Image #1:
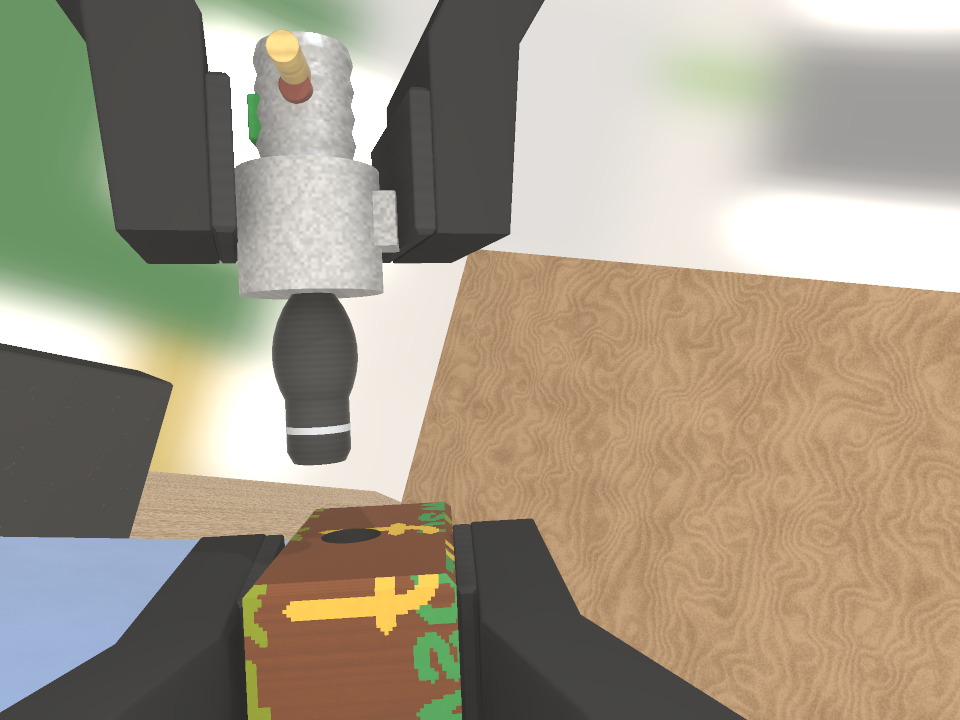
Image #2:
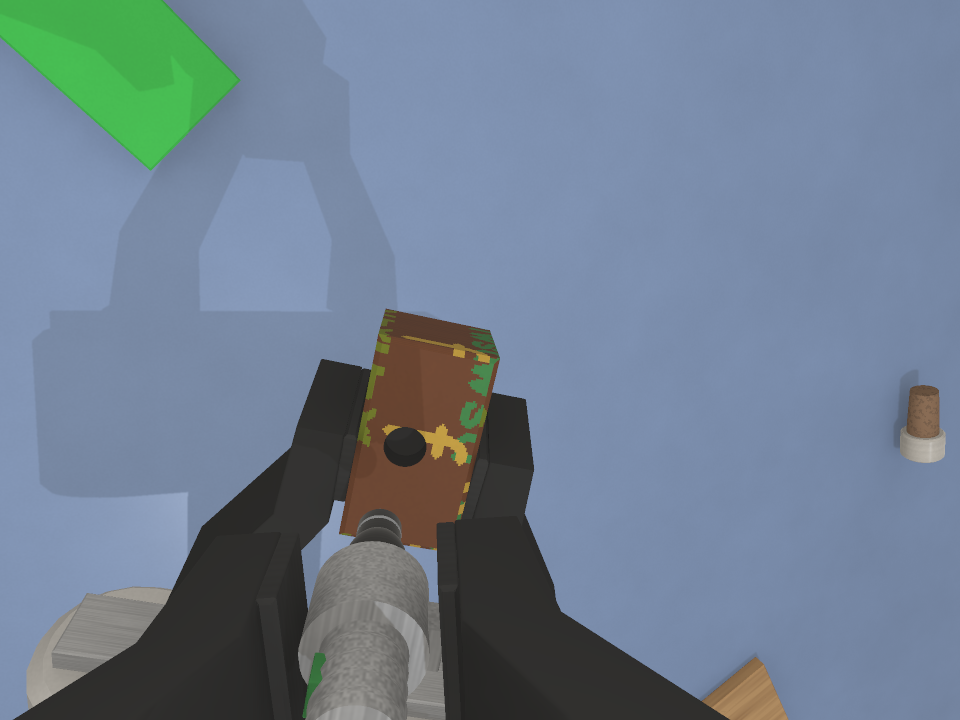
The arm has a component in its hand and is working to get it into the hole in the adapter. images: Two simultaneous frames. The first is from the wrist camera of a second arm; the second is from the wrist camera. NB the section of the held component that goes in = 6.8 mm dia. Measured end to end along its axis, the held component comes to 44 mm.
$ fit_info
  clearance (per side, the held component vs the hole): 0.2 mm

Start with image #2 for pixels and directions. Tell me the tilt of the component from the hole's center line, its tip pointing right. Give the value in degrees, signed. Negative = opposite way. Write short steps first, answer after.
Tip at [380, 524]
30 mm back along its center line: [364, 650]
If it were straight, that would be at [364, 647]
The difference has a component of 1.2 px right
At about 8.52 px/mm, that's 1.2 / 8.52 = 0.1 mm
Its tail end leans asin(0.1 / 30) = 0° that way
Answer: 0
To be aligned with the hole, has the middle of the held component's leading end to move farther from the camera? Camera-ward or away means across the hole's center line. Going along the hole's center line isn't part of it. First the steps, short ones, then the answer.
Image #2: tip at [380, 524], hole at [405, 447]
Image #1: tip at [319, 460], hole at [351, 535]
Let g be the gap along the axis, d the offset away from image #2's camera, and s the offset to the right in image #2
s ≈ -2.6 mm
In image #2 it looks 12.4 mm out along the axis: 0.38 g + 0.93 d + 0.03 s = 12.4
In image #1 it looks 8.2 mm out along the axis: 0.97 g - 0.23 d - 0.01 s = 8.2
Solving: g = 10.6 mm, d = 9.1 mm
Answer: No
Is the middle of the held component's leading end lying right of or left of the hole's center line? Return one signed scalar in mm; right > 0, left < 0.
-2.6
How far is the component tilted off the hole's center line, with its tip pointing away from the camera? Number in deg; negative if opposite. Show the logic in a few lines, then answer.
Tip at [380, 524]
30 mm back along its center line: [364, 650]
If it were straight, that would be at [364, 647]
The difference has a component of 2.8 px farther from the camera
At about 7.3 px/mm, that's 2.8 / 7.3 = 0.4 mm
Its tail end leans asin(0.4 / 30) = 1° that way, so its tip points closer to the camera
Answer: -1
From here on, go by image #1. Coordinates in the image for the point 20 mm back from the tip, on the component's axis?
[312, 277]
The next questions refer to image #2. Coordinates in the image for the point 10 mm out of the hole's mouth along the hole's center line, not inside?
[403, 471]
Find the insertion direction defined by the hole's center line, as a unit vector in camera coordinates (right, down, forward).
[-0.07, -0.26, 0.96]
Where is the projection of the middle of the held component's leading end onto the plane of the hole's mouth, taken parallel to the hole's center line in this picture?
[384, 495]
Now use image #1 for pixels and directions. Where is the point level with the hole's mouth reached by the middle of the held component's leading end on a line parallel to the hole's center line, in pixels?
[324, 557]
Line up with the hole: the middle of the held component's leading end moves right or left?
Right
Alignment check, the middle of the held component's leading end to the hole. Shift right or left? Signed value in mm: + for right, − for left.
3.1
